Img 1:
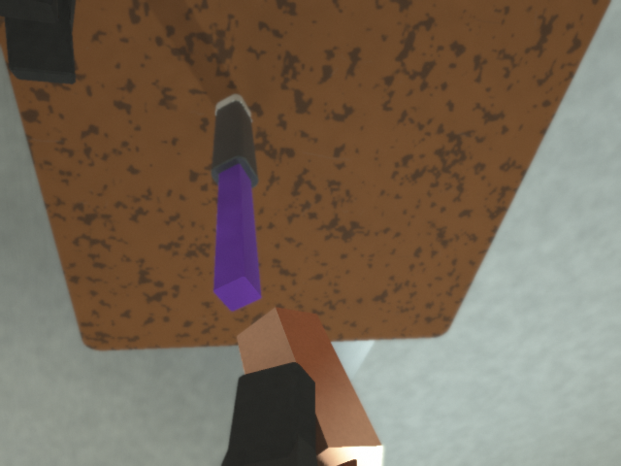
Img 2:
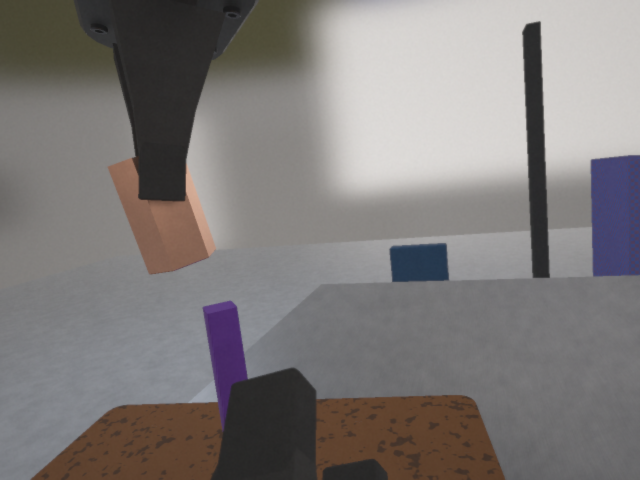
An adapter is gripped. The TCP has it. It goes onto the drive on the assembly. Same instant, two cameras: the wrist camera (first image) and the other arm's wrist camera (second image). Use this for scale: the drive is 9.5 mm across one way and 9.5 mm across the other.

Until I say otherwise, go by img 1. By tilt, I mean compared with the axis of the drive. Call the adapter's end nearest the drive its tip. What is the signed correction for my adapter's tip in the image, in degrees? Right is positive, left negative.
9.2°
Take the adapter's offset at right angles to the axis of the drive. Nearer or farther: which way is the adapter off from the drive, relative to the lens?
Farther
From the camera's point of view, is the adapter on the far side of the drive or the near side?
The far side
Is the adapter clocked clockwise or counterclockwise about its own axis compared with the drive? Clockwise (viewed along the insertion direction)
clockwise
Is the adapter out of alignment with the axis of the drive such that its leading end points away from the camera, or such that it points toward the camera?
away
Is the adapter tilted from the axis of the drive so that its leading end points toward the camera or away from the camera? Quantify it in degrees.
4.2 deg away
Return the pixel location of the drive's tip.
(237, 294)
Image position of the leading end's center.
(279, 340)
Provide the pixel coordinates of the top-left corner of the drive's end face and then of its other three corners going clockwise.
(212, 290), (244, 275), (262, 297), (231, 311)
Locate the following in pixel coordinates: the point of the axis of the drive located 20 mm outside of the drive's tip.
(239, 356)
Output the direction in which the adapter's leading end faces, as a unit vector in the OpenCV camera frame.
[-0.32, -0.50, 0.80]
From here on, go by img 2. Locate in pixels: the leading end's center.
(184, 261)
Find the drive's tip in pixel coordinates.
(219, 306)
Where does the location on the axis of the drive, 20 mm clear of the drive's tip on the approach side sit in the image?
(209, 245)
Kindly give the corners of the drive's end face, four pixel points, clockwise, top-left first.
(202, 306), (230, 300), (237, 306), (207, 313)
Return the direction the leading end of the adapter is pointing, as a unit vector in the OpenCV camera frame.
[0.27, 0.94, 0.21]
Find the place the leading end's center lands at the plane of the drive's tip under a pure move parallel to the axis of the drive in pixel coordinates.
(191, 308)
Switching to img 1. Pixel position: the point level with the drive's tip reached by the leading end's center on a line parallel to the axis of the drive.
(273, 294)
